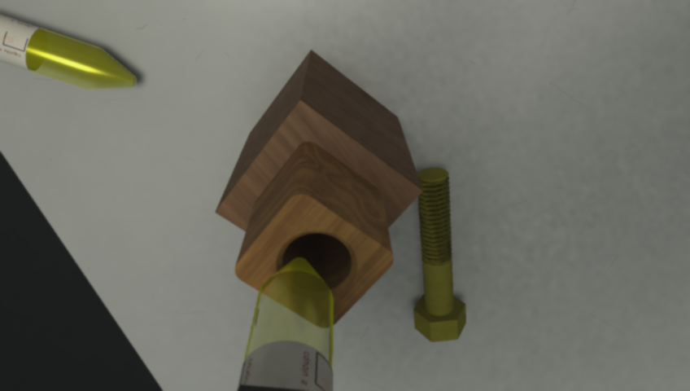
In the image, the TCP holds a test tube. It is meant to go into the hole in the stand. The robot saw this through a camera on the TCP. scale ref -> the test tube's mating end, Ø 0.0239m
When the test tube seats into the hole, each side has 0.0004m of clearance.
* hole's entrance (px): (316, 266)
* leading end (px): (299, 264)
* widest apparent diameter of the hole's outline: 70 px
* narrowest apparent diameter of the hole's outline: 59 px
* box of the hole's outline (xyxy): [281, 235, 351, 294]
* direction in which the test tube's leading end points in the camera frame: [0.00, -0.44, 0.90]
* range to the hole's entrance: 18.9 cm
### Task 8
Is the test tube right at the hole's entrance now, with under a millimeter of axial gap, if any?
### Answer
yes
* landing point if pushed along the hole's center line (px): (299, 264)
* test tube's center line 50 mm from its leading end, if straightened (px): (288, 368)
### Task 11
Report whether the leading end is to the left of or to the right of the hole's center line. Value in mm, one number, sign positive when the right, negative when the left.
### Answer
-6.0
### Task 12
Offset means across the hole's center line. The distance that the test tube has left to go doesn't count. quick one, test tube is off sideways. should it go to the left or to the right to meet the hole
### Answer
to the right
